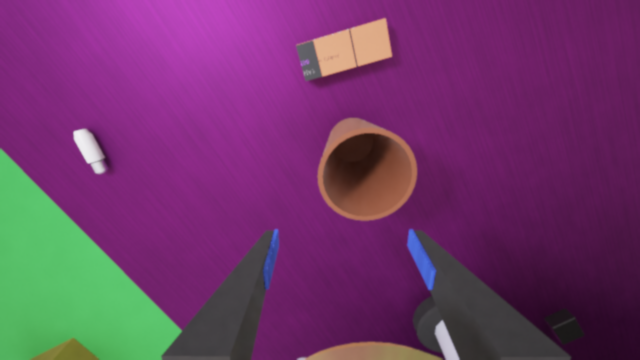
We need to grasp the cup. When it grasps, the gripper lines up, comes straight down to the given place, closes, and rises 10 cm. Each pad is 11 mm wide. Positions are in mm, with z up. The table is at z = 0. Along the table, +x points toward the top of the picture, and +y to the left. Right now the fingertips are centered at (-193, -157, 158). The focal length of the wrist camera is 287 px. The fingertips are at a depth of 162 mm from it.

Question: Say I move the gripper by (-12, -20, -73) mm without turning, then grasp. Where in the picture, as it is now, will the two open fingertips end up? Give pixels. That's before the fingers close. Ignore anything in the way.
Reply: (316, 201) and (406, 201)

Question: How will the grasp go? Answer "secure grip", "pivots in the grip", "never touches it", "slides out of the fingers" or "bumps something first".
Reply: slides out of the fingers
